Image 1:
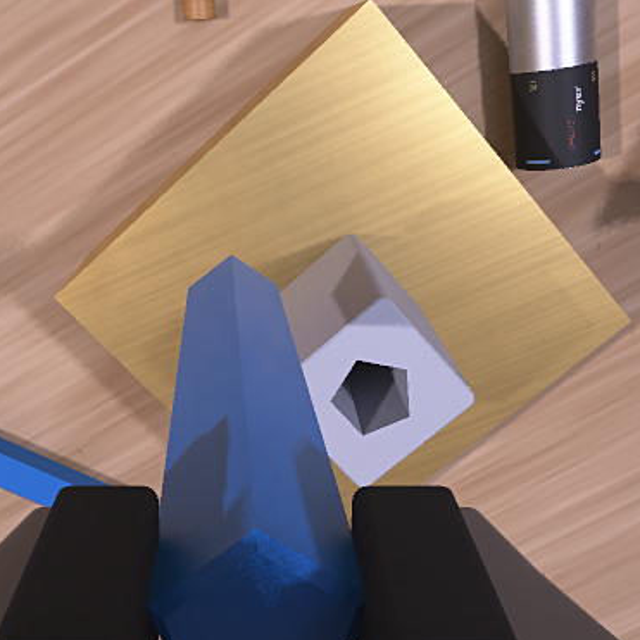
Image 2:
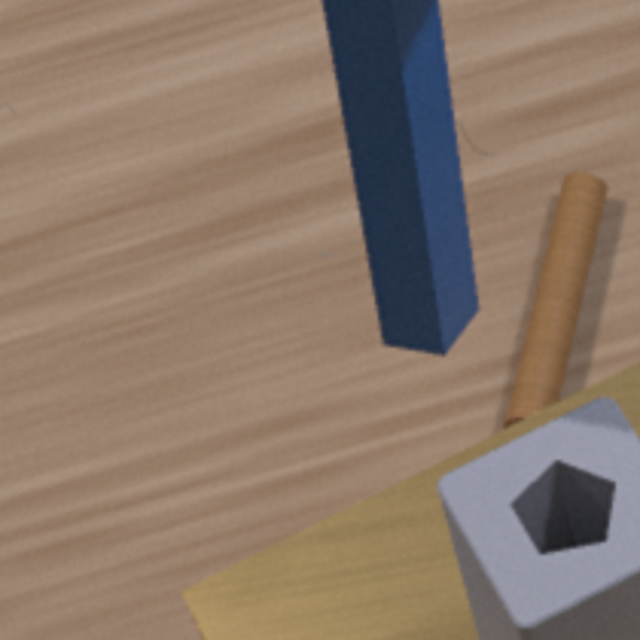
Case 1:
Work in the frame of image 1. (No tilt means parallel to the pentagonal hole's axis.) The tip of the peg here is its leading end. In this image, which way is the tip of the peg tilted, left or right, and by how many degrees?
Left, 3 degrees
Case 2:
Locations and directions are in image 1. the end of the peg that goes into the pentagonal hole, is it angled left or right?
left
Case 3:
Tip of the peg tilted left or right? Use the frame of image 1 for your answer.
Left
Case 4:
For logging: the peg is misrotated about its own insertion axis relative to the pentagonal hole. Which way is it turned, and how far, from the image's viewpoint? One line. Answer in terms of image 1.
clockwise 23 degrees
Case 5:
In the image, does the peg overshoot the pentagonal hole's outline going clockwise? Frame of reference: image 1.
Yes.
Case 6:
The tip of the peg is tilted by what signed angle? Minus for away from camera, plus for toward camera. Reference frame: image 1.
-2°
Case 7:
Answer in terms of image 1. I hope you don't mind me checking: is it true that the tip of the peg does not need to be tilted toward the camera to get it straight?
No
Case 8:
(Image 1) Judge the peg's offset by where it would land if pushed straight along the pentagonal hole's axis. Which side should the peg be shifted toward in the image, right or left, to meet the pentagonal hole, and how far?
Right, 20.2 mm
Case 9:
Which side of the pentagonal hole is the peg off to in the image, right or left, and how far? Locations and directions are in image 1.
Left, 20.2 mm
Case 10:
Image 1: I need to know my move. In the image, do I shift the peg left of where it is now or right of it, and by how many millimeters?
Right of it, 20.2 mm
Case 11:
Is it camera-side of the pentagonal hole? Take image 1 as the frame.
Yes.
